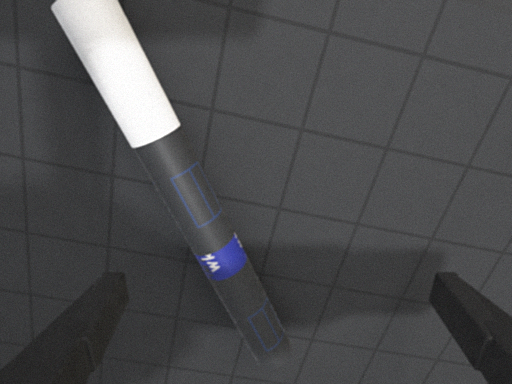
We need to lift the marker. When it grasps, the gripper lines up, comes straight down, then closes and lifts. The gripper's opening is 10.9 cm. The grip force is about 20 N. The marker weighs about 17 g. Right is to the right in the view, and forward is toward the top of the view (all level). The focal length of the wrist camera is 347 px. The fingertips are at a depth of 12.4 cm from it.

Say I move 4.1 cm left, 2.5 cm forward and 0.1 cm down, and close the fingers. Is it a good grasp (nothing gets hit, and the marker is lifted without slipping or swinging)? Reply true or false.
false
